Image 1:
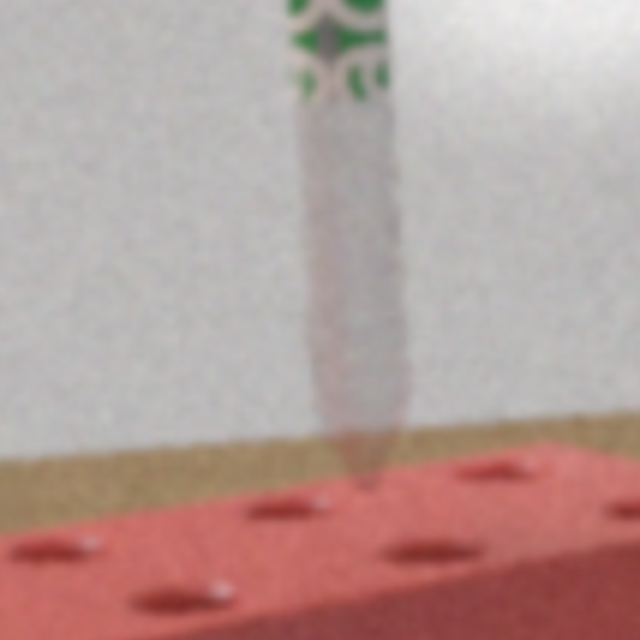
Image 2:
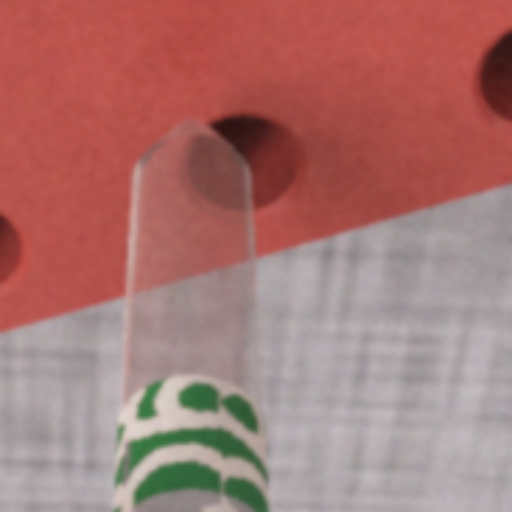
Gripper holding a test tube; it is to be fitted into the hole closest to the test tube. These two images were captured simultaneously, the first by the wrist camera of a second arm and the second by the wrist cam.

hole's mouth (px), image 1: (432, 551)
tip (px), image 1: (366, 488)
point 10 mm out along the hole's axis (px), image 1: (429, 476)
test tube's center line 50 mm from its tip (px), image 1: (344, 111)
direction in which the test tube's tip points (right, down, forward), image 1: [0.06, 0.98, 0.20]
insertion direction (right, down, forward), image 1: [0.05, 0.98, 0.18]
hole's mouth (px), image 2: (242, 168)
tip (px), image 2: (192, 130)
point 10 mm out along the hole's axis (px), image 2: (246, 213)
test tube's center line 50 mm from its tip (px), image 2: (191, 419)
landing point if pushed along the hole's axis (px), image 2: (191, 99)
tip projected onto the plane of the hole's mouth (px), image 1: (369, 540)
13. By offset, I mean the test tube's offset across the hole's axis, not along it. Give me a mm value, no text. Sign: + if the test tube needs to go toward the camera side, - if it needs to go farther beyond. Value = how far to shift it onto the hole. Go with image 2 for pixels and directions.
-9.8
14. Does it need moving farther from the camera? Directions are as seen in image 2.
Yes.
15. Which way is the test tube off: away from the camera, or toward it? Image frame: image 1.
away
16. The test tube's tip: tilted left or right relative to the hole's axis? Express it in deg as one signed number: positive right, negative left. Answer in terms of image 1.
1
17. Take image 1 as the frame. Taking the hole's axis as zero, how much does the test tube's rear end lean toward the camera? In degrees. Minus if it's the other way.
1
